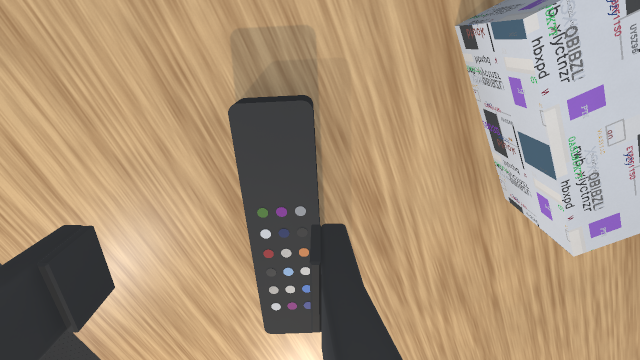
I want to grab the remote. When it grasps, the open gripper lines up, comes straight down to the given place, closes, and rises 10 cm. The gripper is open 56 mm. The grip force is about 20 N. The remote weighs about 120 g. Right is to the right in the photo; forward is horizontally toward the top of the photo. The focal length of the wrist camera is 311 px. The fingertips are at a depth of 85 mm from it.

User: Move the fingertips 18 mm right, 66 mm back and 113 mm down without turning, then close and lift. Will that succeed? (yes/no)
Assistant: no
